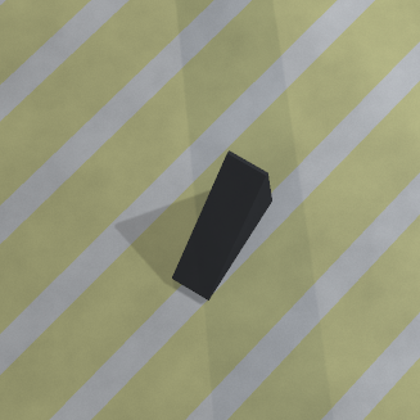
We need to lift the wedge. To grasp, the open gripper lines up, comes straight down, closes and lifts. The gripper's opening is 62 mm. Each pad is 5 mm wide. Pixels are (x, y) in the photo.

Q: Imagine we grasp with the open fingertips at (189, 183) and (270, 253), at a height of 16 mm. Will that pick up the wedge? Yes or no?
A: Yes
